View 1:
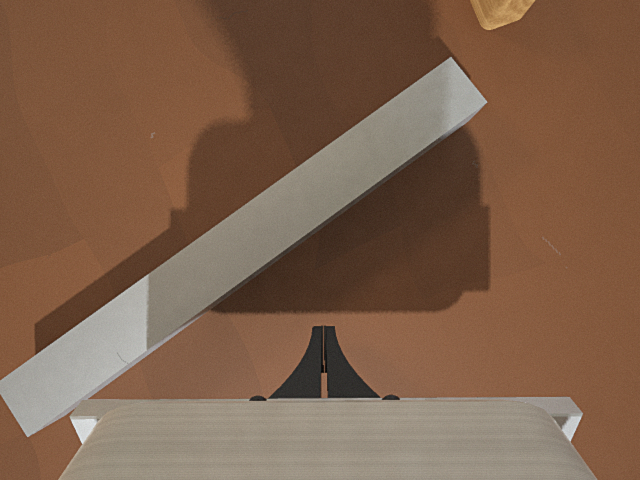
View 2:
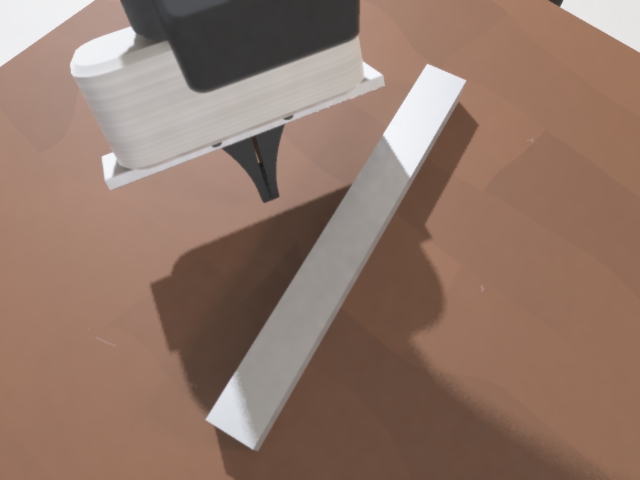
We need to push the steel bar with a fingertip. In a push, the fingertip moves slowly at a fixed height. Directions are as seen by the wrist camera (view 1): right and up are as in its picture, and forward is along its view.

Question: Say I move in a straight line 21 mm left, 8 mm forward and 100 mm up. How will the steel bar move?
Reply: It slides, and turns counterclockwise by about 25° (seen from above).

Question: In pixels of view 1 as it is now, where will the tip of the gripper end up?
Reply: [275, 92]

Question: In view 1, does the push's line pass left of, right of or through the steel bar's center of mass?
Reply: Right of it

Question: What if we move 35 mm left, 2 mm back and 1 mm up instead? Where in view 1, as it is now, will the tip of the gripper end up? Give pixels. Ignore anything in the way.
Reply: [235, 328]

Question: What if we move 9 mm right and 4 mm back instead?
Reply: [346, 331]

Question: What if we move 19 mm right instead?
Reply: [369, 329]

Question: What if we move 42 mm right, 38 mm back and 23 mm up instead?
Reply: [468, 286]

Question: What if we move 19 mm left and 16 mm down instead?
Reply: [276, 368]

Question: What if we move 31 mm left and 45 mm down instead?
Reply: [248, 439]

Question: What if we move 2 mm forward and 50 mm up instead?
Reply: [323, 207]
